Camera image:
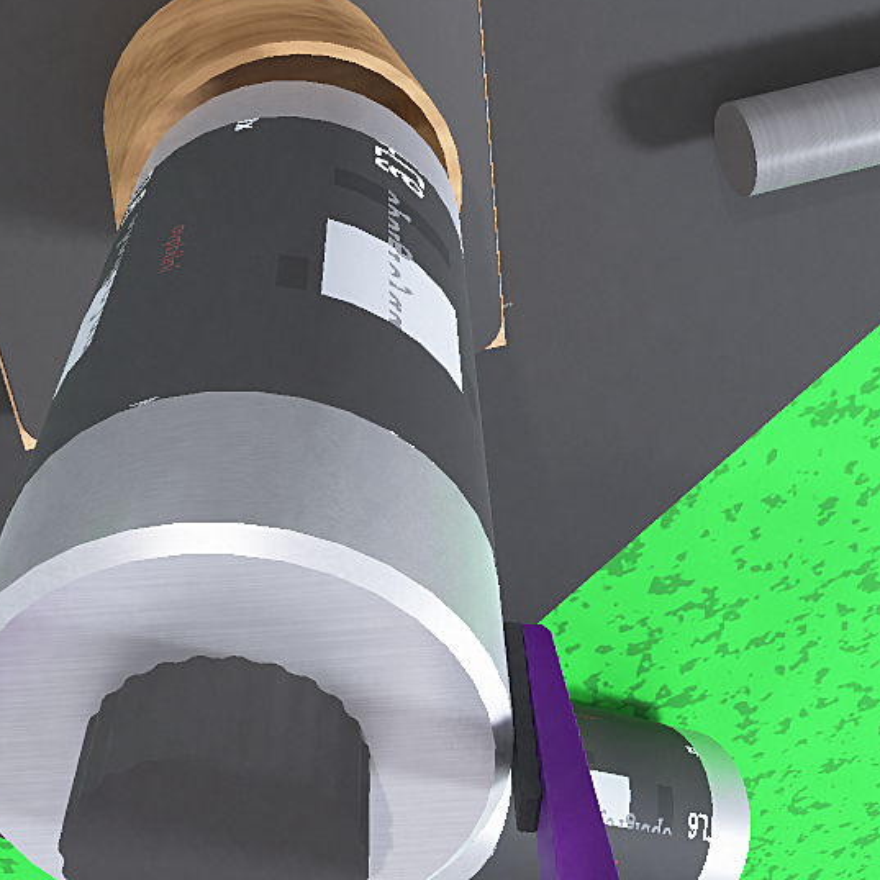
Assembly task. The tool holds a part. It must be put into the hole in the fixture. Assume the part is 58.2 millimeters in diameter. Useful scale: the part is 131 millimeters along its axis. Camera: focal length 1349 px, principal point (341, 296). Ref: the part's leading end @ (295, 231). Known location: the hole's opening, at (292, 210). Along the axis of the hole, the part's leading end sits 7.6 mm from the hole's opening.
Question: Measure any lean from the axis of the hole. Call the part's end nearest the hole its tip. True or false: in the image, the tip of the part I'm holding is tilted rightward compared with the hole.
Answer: True

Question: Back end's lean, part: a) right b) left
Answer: b

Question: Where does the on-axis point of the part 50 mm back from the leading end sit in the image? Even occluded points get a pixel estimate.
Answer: (275, 386)

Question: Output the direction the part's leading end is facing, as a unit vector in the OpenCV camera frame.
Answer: [0.03, -0.49, 0.87]

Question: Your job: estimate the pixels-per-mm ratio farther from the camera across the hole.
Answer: 4.9

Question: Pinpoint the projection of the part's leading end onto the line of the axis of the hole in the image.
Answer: (299, 228)

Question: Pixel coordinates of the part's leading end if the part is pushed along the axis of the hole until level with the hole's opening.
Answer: (288, 213)
